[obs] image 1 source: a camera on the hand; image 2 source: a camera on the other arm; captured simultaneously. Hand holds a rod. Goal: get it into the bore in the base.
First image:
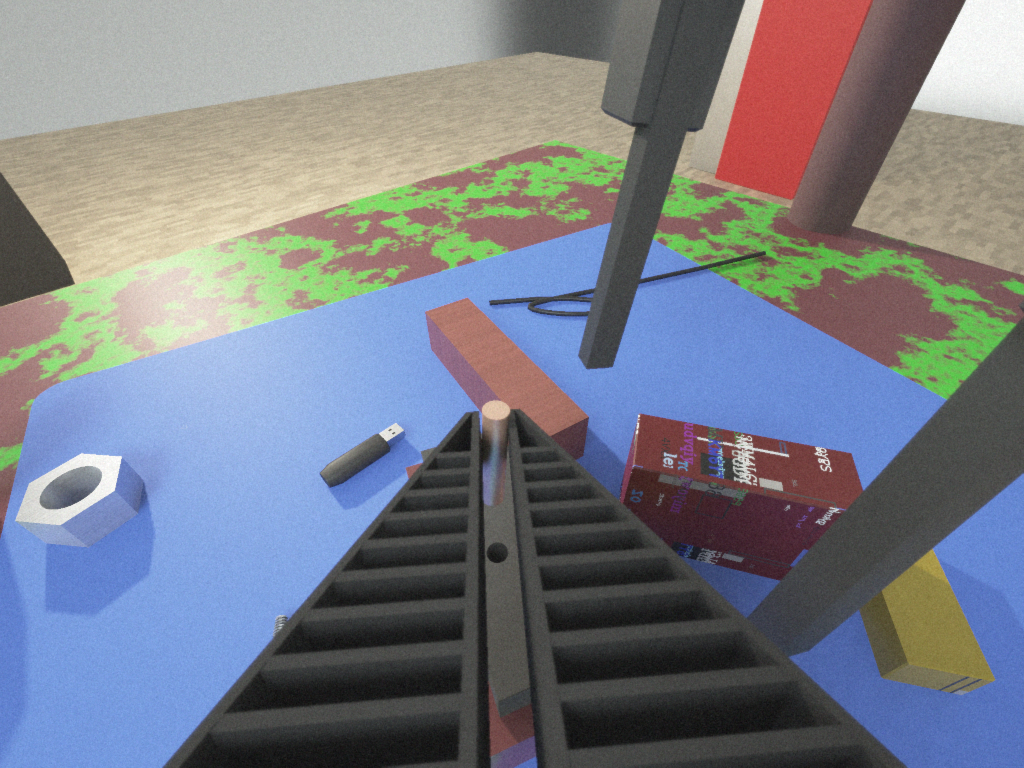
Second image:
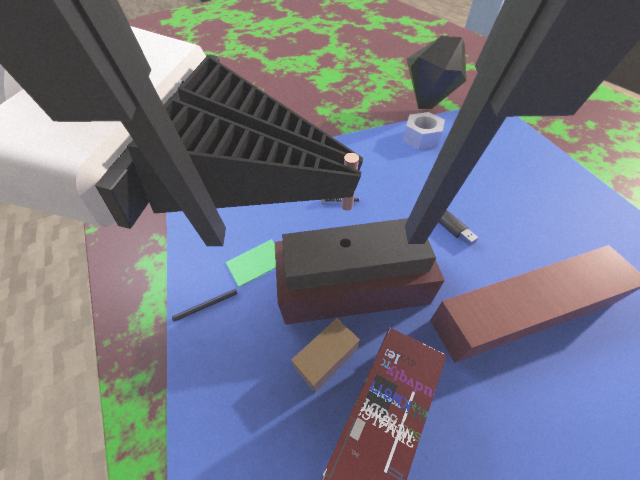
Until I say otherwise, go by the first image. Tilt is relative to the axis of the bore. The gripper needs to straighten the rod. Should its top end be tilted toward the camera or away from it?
toward
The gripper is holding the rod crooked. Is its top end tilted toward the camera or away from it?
away
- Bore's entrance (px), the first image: [497, 552]
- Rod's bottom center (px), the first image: [492, 496]
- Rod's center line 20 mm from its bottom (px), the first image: [494, 450]
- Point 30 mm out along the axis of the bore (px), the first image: [494, 504]
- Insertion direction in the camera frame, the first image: [0.01, 0.73, 0.68]
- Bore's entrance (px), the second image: [345, 242]
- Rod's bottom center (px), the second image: [347, 206]
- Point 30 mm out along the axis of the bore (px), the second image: [347, 211]
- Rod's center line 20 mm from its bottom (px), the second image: [349, 180]
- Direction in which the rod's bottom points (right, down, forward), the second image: [0.02, 0.53, 0.85]
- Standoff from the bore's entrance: 34 mm
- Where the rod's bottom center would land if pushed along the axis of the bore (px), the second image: [345, 242]
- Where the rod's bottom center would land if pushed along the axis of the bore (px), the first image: [496, 553]
